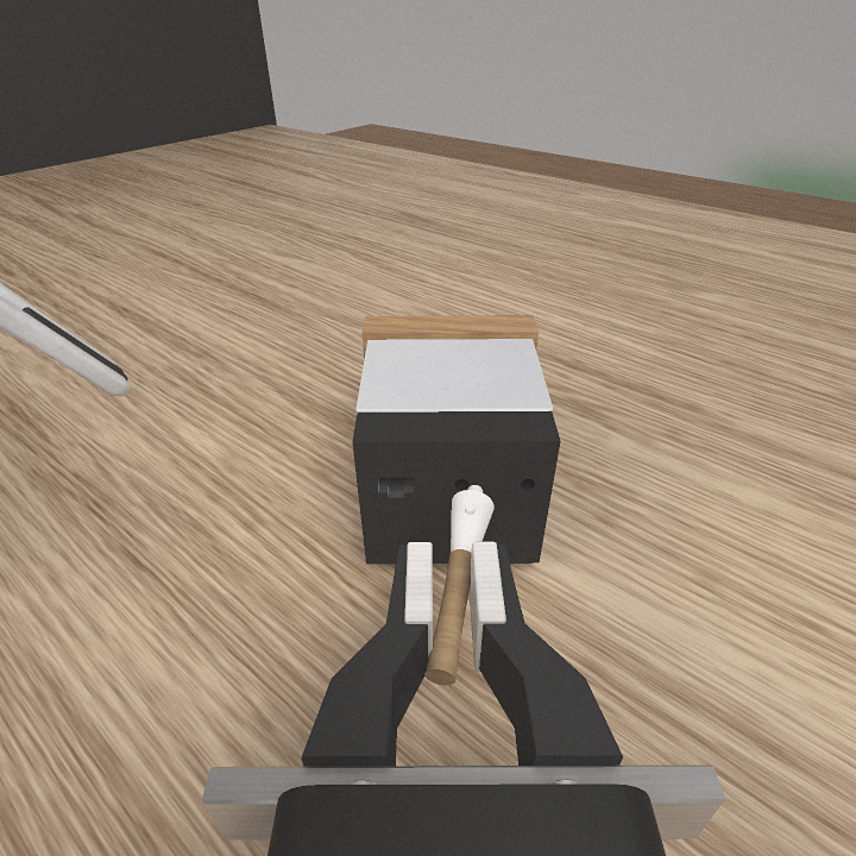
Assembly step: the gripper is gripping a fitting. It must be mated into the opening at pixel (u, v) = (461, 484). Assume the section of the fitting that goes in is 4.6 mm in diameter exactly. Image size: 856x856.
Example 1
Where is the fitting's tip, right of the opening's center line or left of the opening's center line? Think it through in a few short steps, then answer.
Tip at [475, 489], opening at [461, 484]
Gap along the axis ≈ 17.1 mm
Pushed straight in, it lands at [472, 452]
Its miss has a component of 12.9 px right
Scale that way ≈ 3.02 px/mm
Offset = 12.9 / 3.02 = 4.3 mm
Answer: Right
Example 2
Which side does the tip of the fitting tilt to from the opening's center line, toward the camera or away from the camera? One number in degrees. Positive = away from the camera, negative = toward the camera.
-1
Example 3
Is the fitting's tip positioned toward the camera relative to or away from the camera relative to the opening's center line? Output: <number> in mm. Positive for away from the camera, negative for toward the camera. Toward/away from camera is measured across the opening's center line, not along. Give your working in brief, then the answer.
Tip at [475, 489], opening at [461, 484]
Gap along the axis ≈ 17.1 mm
Pushed straight in, it lands at [472, 452]
Its miss has a component of 31.0 px toward the camera
Scale that way ≈ 2.24 px/mm
Offset = 31.0 / 2.24 = 13.8 mm
Answer: -13.8
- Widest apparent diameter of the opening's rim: 15 px
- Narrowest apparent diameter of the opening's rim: 11 px
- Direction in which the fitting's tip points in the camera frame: [0.20, -0.64, 0.74]
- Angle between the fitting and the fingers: 12°
